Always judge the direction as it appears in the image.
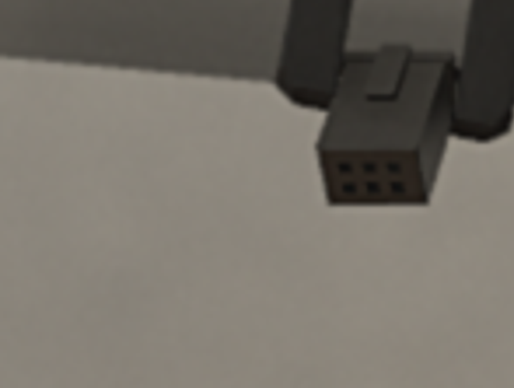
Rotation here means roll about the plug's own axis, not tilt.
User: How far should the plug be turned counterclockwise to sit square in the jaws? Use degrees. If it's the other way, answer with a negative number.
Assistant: -19
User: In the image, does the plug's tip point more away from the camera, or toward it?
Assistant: toward
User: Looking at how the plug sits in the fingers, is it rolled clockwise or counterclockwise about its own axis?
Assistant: counterclockwise
